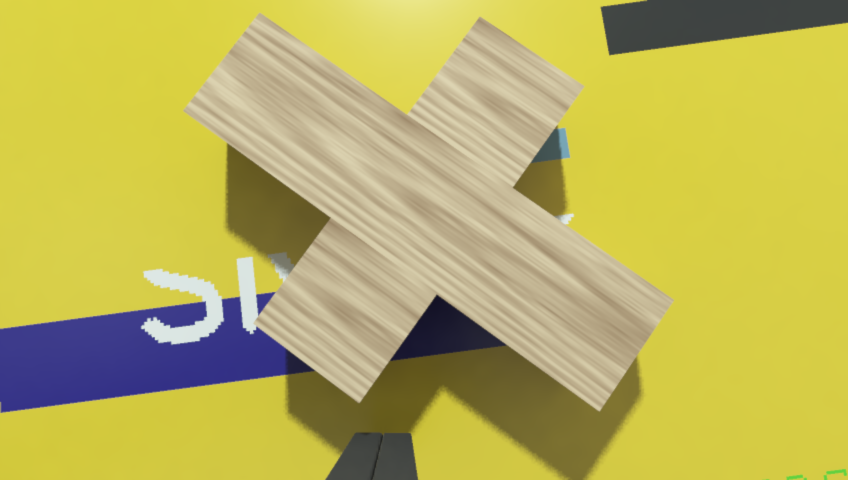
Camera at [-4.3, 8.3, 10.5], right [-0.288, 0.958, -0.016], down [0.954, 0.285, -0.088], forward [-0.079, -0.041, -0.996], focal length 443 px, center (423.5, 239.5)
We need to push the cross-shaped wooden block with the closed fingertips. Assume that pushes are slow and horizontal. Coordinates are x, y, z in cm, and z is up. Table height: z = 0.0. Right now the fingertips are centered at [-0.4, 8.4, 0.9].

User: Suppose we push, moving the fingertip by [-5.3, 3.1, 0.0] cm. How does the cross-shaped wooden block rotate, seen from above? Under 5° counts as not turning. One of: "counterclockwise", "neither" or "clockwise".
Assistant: counterclockwise

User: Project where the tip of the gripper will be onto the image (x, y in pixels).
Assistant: [592, 256]
